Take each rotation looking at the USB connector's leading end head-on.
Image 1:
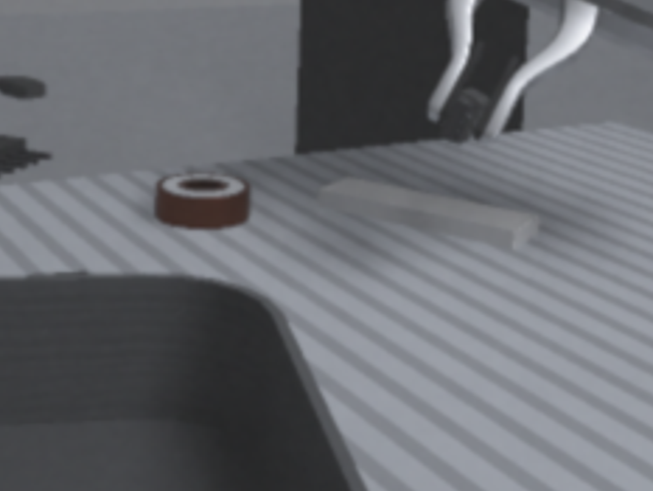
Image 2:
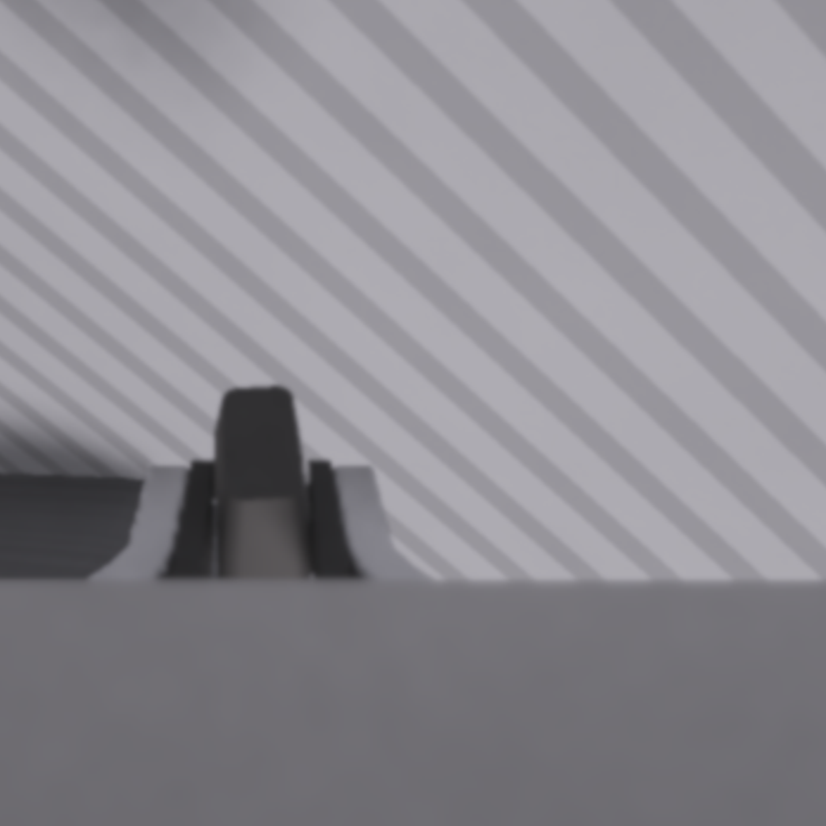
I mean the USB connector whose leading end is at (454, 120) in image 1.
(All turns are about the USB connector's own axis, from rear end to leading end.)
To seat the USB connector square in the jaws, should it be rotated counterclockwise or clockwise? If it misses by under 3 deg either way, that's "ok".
Counterclockwise
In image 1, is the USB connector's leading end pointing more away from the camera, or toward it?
Toward
